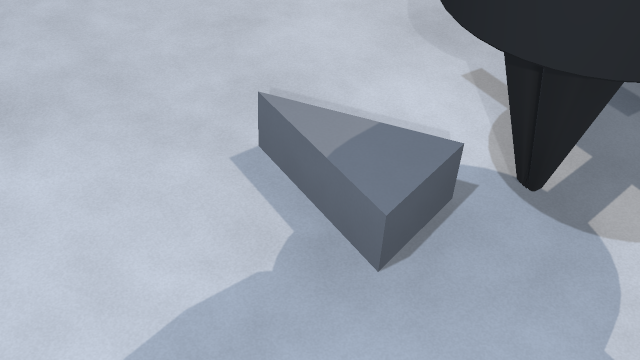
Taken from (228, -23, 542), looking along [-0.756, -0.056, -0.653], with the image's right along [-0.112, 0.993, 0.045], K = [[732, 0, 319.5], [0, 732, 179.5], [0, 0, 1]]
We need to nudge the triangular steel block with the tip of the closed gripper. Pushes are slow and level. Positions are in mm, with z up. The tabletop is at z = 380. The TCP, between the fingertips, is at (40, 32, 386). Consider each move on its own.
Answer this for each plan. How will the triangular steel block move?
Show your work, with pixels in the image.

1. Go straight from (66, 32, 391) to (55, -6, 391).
Center of mass: (362, 174)
Path: (540, 230) to (415, 192)
The line of the push goes through the center of mass.
That leaves almost no lever to turn it.
Answer: It slides along with almost no turn.

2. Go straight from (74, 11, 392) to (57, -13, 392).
Center of mass: (362, 174)
Path: (473, 239) to (392, 191)
The line of the push goes through the center of mass.
That leaves almost no lever to turn it.
Answer: It slides along with almost no turn.

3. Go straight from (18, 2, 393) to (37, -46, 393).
Center of mass: (362, 174)
Path: (439, 119) to (296, 138)
Looking along the push, its line passes 21 mm right of the center of mass.
Pushing on the right turns it counterclockwise.
Answer: It slides, and turns counterclockwise by about 20° (seen from above).

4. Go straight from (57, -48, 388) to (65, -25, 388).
Center of mass: (362, 174)
Path: (278, 190) to (350, 214)
Looking along the push, its line passes 15 mm right of the center of mass.
Pushing on the right turns it counterclockwise.
Answer: It slides, and turns counterclockwise by about 10° (seen from above).

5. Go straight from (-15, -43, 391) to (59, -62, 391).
Center of mass: (362, 174)
Path: (320, 63) to (236, 181)
Looking along the push, its line passes 36 mm right of the center of mass.
Pushing on the right turns it counterclockwise.
Answer: It slides, and turns counterclockwise by about 45° (seen from above).

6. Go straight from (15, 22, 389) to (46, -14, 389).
Center of mass: (362, 174)
Path: (495, 131) to (389, 175)
Looking along the push, its line passes 3 mm left of the center of mass.
The fingertip meets that side 36° from head-on, so it slides along it, and the force ends up left of the center of mass.
That turns it clockwise.
Answer: It slides, and turns clockwise by about 25° (seen from above).
